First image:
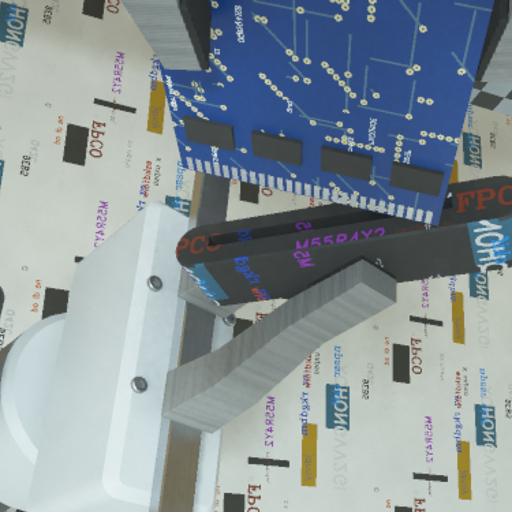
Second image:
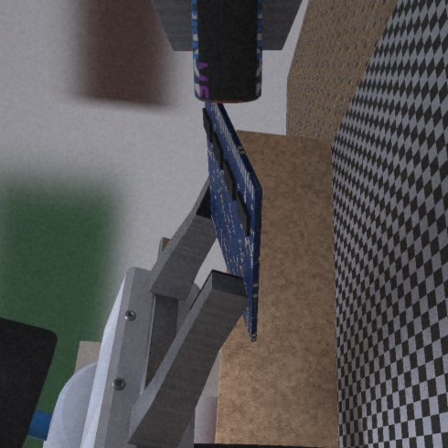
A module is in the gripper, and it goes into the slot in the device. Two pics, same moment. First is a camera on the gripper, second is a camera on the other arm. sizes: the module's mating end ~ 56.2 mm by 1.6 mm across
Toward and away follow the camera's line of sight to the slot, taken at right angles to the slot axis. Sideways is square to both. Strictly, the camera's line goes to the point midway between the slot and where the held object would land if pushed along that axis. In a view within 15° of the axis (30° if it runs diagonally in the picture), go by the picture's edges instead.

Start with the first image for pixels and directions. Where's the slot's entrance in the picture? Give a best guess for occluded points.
[324, 222]
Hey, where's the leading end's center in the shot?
[309, 194]
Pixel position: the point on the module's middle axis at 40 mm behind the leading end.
[308, 29]
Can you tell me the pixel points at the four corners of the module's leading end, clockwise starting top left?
[189, 163], [435, 219], [433, 225], [186, 169]
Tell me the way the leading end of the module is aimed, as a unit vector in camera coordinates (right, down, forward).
[-0.01, 0.40, 0.92]
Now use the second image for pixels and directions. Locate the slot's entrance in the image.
[230, 75]
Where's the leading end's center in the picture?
[228, 121]
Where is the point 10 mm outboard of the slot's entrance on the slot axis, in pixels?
[230, 118]
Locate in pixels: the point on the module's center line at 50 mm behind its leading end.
[231, 262]
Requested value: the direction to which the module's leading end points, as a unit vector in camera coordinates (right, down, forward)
[-0.02, -0.68, -0.73]
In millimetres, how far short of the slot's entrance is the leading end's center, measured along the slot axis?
10.7 mm
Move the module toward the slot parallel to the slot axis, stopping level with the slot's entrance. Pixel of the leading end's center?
[227, 75]
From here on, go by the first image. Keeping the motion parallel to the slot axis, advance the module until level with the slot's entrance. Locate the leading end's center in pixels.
[323, 224]
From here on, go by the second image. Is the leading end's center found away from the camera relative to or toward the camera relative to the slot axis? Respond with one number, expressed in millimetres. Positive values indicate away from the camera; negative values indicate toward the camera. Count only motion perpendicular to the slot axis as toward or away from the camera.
0.0
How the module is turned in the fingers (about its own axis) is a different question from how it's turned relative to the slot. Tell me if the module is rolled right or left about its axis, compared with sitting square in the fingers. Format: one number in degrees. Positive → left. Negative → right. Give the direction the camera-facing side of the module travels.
-12.9
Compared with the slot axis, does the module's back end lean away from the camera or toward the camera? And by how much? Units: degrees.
away, 17.9°
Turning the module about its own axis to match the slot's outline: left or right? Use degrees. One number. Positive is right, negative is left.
-12.9
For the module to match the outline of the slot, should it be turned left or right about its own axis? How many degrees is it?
left, 12.9°
